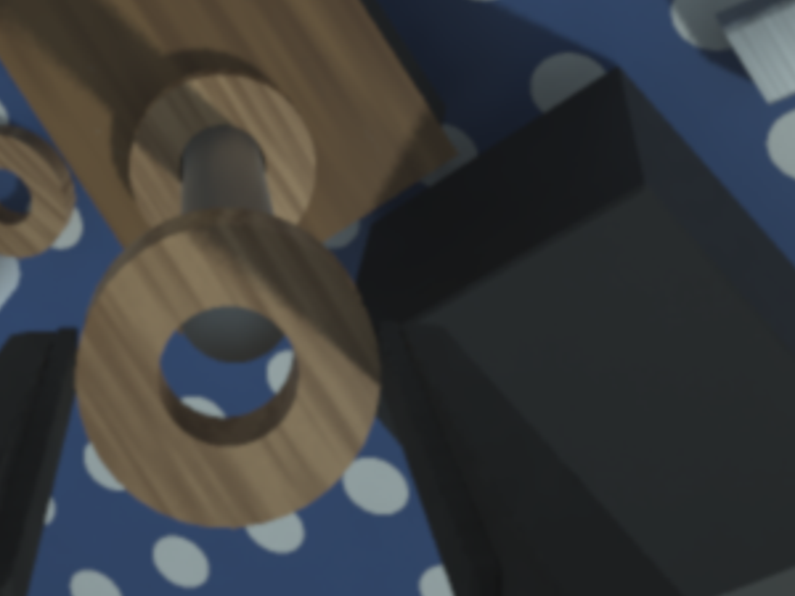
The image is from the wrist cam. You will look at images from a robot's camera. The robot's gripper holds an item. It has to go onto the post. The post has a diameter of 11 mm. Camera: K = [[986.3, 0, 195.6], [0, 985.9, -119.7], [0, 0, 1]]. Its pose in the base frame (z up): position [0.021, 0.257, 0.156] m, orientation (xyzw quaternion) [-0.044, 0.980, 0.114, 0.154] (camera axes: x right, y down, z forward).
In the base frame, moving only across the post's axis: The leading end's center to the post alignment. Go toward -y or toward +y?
-y
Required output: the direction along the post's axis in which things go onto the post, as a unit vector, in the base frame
[0.29, 0.23, -0.93]
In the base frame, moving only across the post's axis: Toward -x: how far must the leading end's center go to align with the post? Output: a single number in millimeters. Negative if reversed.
1
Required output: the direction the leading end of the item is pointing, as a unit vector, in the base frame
[0.31, 0.23, -0.92]
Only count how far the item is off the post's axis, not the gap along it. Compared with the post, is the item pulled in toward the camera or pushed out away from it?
Pushed out
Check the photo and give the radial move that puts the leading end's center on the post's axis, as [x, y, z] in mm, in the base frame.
[-0.8, -1.6, -0.7]
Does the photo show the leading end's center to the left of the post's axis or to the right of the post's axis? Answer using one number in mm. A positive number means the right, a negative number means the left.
-1
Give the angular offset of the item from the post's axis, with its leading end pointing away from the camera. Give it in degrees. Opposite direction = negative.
-0.1
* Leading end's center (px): (225, 350)
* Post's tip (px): (235, 305)
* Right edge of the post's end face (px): (293, 300)
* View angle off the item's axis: 26.1 degrees
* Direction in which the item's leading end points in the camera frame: [-0.02, -0.01, 1.00]
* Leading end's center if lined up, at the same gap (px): (237, 331)
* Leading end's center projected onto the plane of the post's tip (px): (224, 322)
